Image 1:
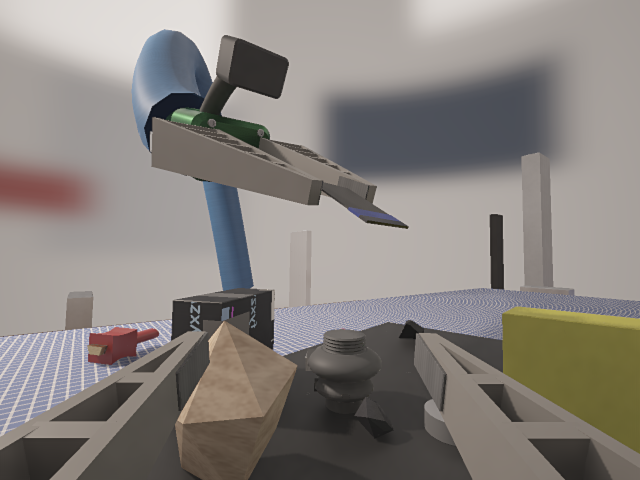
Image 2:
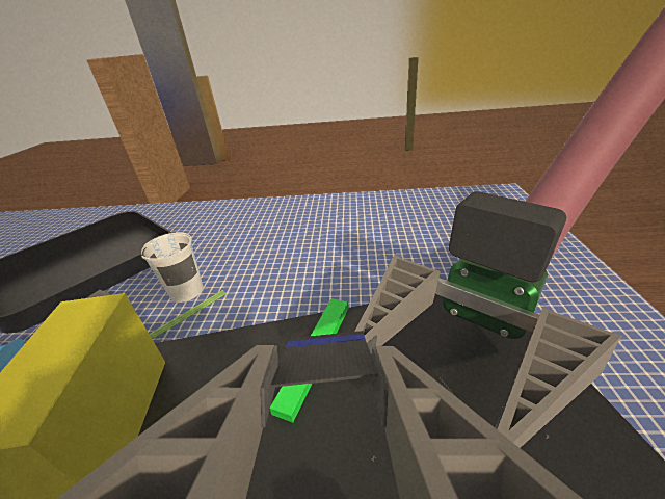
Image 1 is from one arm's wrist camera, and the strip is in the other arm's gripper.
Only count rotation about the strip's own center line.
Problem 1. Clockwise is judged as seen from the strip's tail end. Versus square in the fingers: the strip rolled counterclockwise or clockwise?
counterclockwise

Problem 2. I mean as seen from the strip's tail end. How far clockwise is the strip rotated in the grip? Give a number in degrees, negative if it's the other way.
-7

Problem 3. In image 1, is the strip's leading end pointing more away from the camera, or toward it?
toward

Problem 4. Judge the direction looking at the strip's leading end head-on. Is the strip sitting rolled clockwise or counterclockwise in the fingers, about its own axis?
clockwise

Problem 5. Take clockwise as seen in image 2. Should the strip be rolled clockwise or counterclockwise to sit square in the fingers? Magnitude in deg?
clockwise, 7°
